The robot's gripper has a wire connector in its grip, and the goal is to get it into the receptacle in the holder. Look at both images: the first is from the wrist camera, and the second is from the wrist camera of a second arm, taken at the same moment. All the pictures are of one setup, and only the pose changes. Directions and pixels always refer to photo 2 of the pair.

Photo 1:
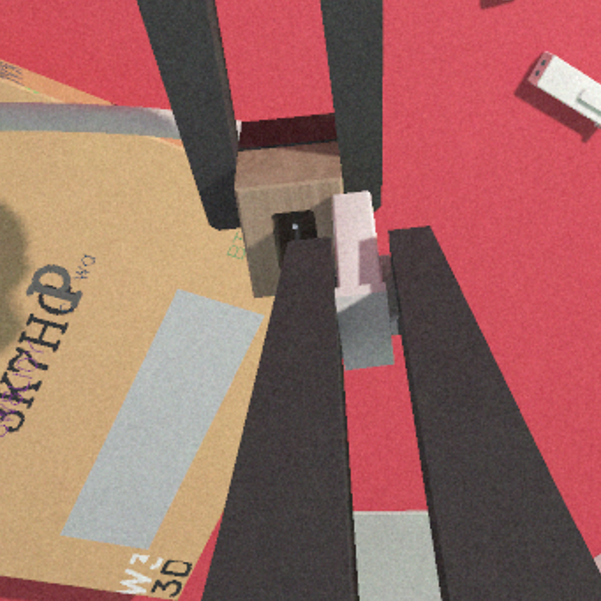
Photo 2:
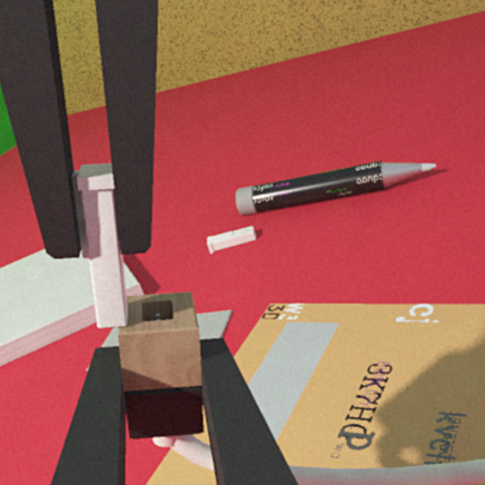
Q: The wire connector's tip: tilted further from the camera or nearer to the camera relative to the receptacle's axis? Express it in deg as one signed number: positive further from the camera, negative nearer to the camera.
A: 1

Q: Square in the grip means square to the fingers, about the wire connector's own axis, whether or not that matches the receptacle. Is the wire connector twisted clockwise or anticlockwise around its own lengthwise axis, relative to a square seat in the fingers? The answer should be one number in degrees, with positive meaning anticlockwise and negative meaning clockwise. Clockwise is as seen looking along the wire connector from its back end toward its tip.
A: 0

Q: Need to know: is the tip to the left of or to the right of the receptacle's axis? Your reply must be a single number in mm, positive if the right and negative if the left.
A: -9

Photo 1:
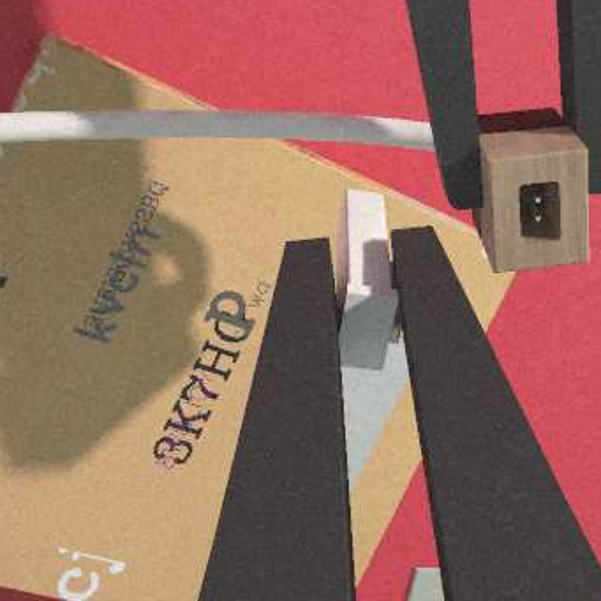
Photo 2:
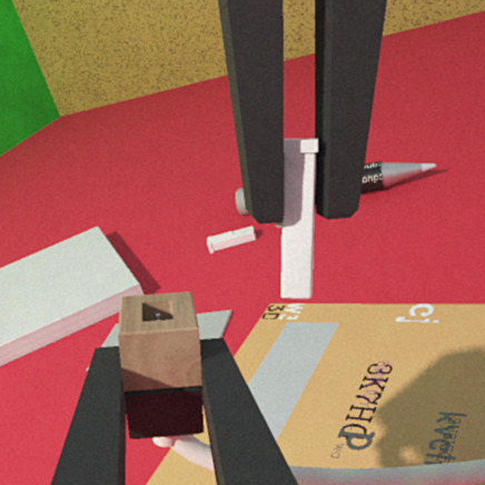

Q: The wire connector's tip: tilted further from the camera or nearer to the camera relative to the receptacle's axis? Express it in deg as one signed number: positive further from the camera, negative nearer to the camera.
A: -7

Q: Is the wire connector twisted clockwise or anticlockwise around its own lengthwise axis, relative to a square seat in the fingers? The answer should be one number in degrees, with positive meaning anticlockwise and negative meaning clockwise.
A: -15

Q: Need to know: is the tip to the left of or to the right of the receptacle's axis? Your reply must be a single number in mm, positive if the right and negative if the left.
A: 27

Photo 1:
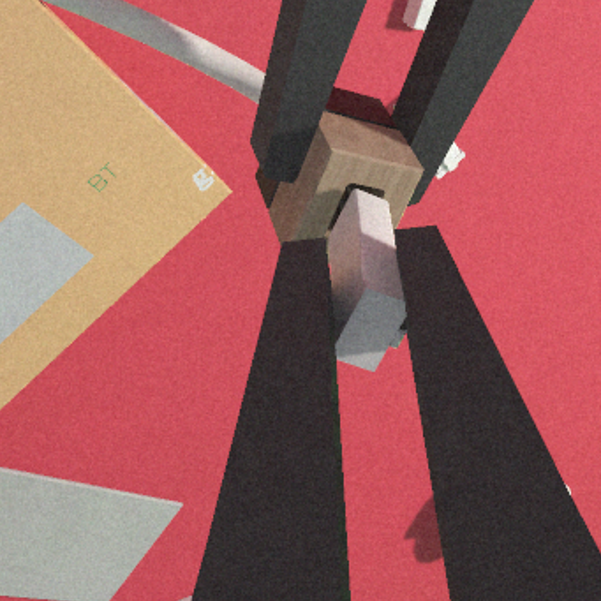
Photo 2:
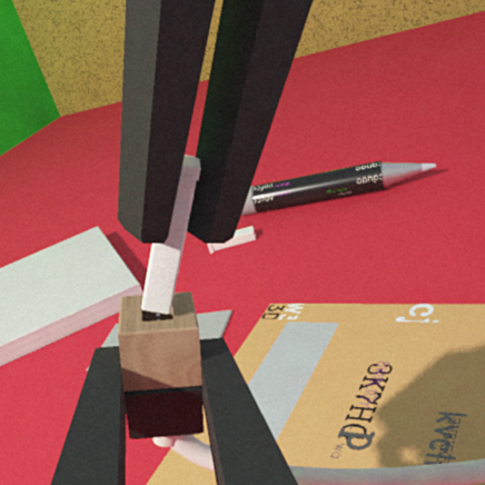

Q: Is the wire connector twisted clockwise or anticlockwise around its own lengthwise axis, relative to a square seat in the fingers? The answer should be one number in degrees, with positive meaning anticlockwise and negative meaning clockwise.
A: -31

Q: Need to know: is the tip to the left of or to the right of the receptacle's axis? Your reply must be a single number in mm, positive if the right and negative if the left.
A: 0
